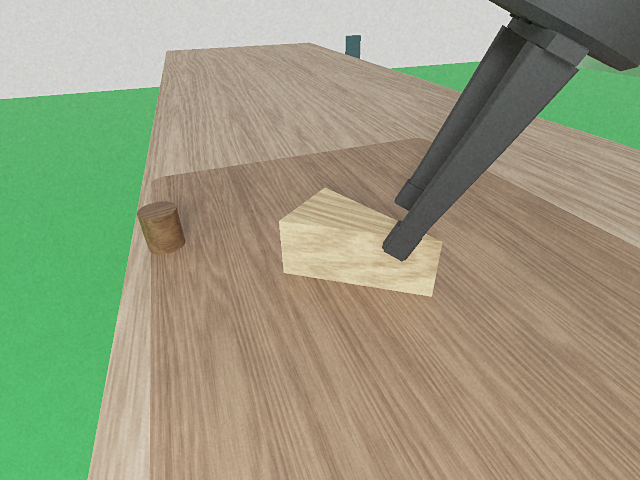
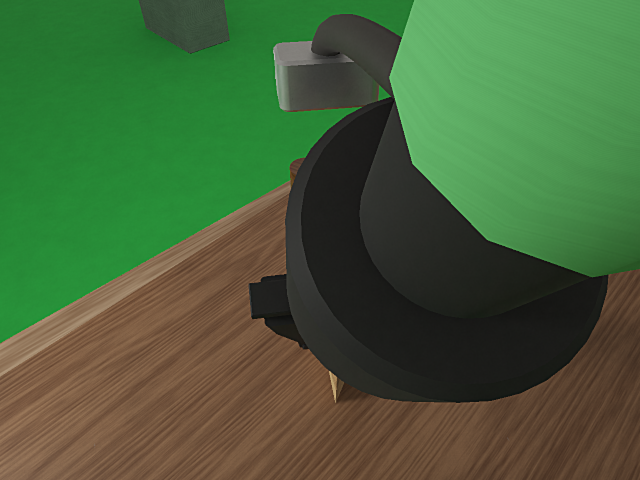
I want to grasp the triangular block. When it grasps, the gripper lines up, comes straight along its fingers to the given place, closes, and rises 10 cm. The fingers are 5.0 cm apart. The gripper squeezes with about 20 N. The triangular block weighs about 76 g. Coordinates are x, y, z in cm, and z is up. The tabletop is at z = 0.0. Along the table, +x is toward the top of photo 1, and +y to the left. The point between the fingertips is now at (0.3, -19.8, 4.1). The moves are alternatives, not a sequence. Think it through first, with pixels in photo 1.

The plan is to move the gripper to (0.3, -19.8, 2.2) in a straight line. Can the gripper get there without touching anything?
Path of the gripper's tip: (399, 226) to (396, 250)
Height above the table: 4.1 cm to 2.2 cm
Nothing is in the way.
Answer: Yes.

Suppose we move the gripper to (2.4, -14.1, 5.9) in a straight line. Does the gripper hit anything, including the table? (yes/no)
Path of the gripper's tip: (399, 226) to (311, 189)
Height above the table: 4.1 cm to 5.9 cm
Nothing is in the way.
Answer: no
